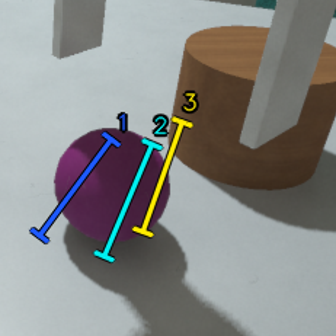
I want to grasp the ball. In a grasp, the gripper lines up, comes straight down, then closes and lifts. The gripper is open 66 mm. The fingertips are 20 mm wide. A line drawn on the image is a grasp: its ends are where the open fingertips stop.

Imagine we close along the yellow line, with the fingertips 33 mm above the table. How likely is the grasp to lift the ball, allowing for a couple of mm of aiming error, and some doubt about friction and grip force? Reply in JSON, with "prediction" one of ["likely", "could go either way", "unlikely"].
{"prediction": "unlikely"}
